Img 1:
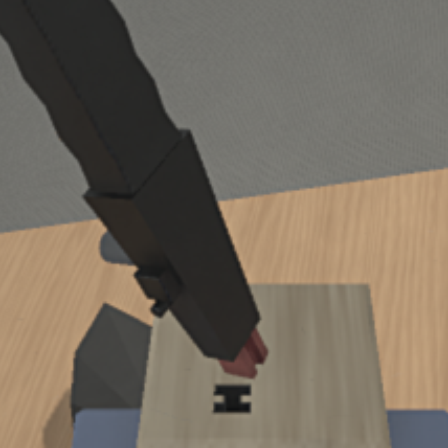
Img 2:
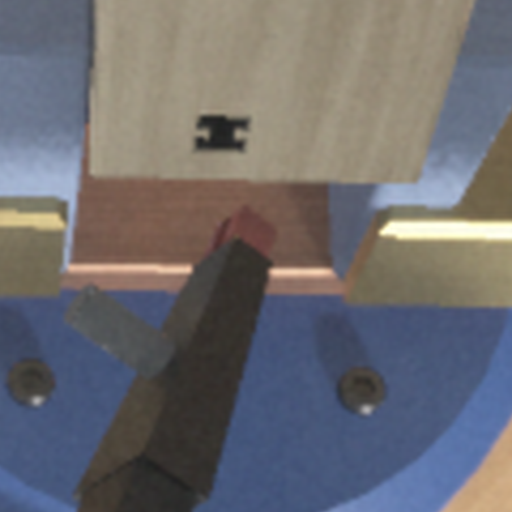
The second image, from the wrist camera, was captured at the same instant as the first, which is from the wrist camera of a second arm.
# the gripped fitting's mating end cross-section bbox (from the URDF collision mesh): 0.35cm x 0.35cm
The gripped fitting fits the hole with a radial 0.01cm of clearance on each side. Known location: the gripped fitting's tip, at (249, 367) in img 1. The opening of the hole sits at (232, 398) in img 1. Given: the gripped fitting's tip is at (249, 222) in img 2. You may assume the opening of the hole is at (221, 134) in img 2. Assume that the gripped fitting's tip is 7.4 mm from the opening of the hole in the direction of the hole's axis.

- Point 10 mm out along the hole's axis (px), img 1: (230, 335)
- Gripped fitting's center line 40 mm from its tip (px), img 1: (64, 30)
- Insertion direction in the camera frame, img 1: [0.00, 0.77, 0.64]
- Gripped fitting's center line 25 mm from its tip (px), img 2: (147, 475)
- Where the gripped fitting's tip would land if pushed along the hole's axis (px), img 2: (243, 151)
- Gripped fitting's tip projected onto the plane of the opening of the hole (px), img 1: (250, 412)

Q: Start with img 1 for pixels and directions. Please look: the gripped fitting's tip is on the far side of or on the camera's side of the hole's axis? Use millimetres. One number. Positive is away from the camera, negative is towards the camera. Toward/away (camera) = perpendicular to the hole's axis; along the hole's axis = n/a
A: -2

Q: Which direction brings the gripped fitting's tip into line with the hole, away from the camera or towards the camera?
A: Away

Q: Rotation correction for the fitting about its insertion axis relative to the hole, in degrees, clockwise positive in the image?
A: -29.1

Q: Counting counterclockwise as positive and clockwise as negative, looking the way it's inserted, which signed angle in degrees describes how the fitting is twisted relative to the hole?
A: -29.1°

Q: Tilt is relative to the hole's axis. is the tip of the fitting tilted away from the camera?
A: no

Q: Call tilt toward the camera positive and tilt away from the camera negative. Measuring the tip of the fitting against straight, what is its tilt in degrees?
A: +2.2°

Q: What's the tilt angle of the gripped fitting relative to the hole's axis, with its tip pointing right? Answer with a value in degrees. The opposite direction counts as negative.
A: 20.1

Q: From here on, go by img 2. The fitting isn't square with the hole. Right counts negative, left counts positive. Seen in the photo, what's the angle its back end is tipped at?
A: 19.7°

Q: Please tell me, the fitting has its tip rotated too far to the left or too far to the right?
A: Too far to the right.

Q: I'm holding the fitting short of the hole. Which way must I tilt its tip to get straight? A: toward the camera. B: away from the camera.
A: A

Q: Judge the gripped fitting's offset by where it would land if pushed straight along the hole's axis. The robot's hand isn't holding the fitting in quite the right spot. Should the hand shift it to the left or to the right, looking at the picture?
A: It should shift it to the left.

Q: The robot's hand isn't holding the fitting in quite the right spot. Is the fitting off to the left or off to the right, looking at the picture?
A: It's off to the right.

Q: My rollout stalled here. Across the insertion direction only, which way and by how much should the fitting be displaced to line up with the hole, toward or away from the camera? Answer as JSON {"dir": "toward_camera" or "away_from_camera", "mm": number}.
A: {"dir": "toward_camera", "mm": 2}
